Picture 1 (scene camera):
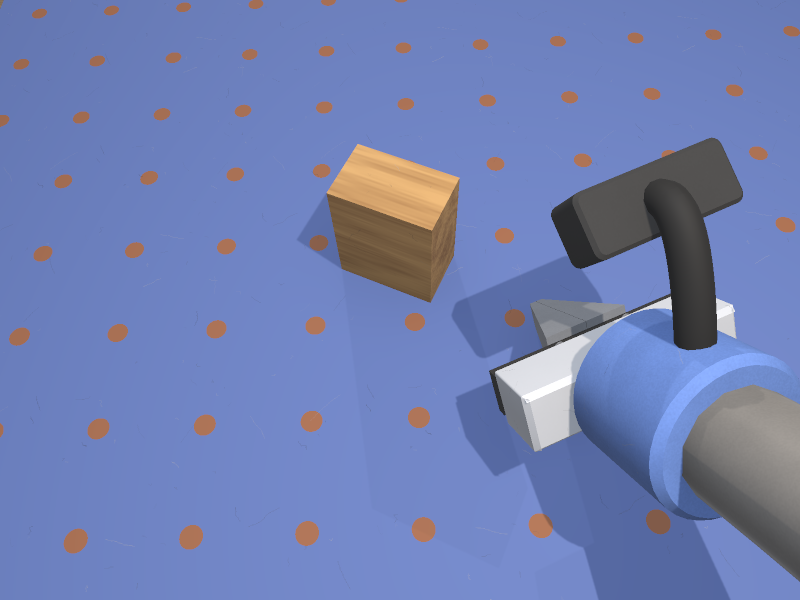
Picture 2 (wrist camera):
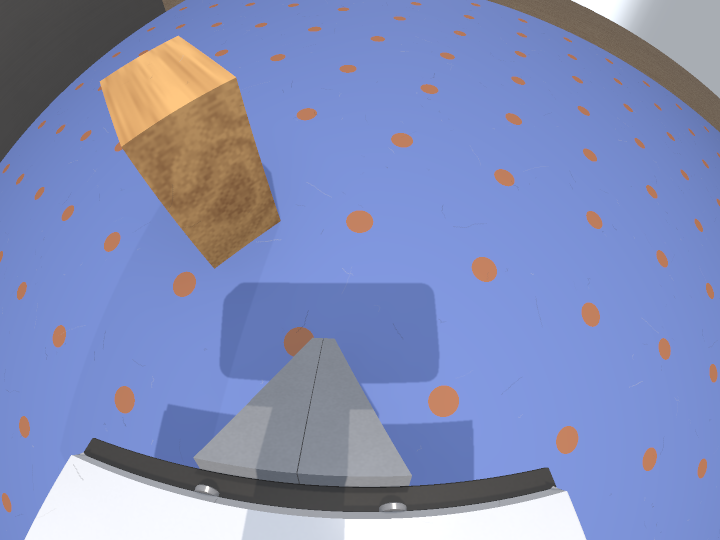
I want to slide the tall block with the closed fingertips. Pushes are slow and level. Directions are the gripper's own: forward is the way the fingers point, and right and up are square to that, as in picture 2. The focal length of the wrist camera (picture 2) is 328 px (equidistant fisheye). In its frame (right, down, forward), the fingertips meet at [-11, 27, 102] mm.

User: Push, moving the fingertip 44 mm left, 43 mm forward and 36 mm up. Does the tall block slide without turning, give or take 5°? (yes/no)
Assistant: yes

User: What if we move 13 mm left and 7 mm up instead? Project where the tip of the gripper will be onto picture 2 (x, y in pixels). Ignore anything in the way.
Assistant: [281, 335]

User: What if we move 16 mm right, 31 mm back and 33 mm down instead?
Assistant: [370, 490]
